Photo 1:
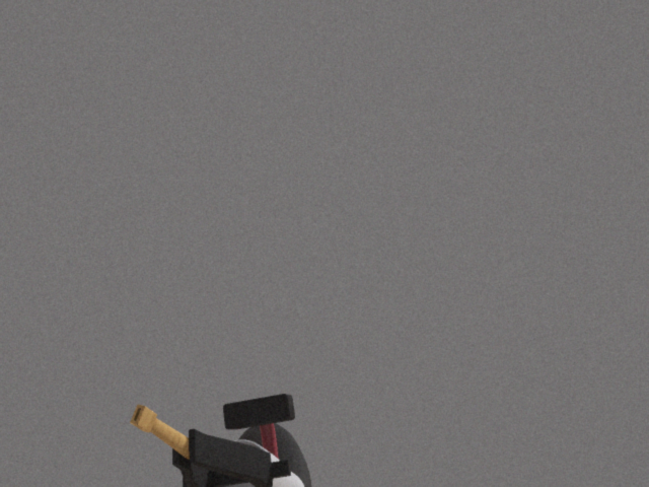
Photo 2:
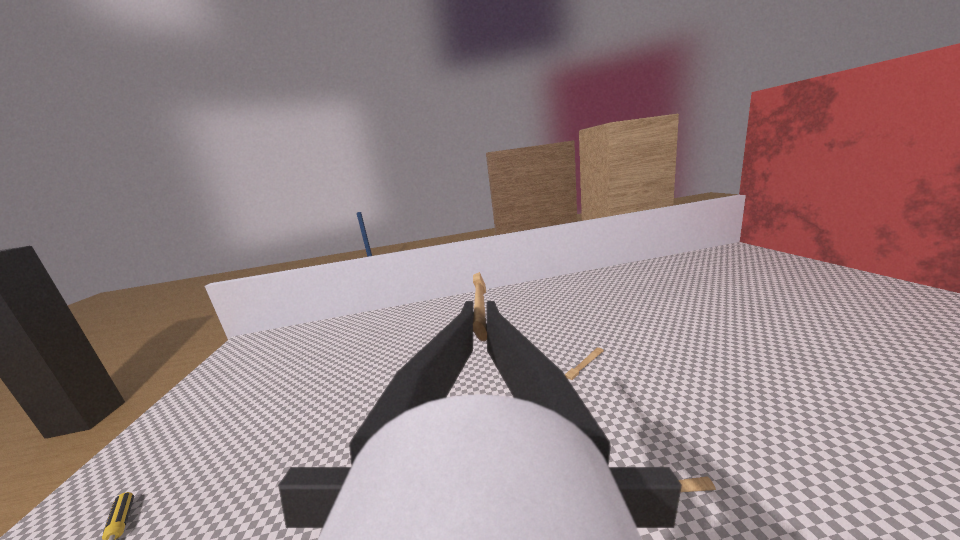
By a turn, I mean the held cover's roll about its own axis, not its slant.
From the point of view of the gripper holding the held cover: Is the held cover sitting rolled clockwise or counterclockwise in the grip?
Counterclockwise
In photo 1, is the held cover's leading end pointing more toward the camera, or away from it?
Toward
